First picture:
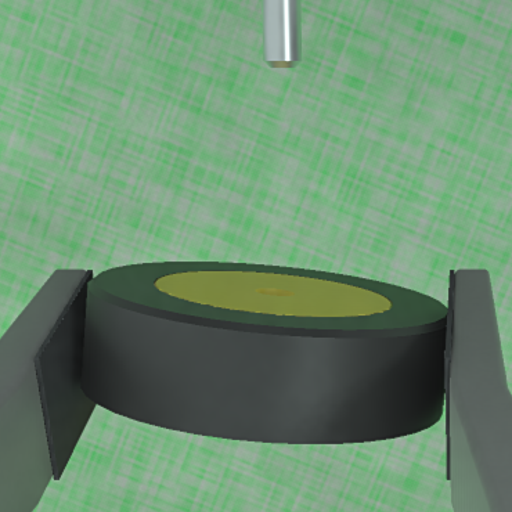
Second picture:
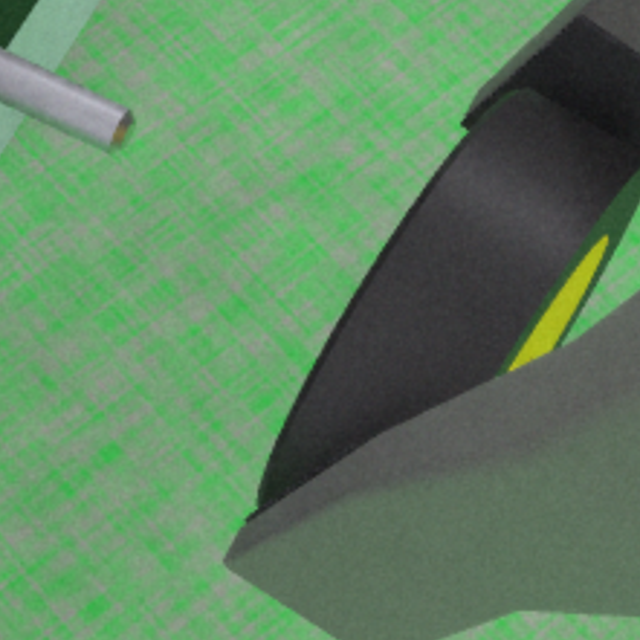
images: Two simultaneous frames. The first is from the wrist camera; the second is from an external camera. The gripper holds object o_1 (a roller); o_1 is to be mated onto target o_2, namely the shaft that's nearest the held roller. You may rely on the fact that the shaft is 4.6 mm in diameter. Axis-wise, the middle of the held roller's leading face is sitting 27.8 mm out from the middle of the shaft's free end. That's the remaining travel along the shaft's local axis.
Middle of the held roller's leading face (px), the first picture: (275, 292)
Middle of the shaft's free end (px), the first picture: (282, 67)
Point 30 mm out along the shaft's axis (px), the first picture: (289, 314)
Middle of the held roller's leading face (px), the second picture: (390, 305)
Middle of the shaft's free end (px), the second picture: (128, 135)
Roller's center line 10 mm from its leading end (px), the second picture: (487, 363)
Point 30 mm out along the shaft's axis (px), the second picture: (430, 277)
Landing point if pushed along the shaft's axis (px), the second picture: (115, 173)
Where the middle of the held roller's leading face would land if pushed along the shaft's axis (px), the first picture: (269, 67)
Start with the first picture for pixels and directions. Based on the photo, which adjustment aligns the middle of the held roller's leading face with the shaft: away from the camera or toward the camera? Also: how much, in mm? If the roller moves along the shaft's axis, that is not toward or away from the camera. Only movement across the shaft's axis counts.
Toward, 3.8 mm
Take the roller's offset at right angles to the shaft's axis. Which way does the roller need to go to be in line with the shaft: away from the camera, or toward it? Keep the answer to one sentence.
It needs to go toward the camera.
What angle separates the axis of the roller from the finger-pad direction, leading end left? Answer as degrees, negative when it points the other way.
-7
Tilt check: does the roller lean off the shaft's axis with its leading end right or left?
Right
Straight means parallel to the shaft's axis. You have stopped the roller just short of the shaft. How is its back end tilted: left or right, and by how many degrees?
Left, 7°
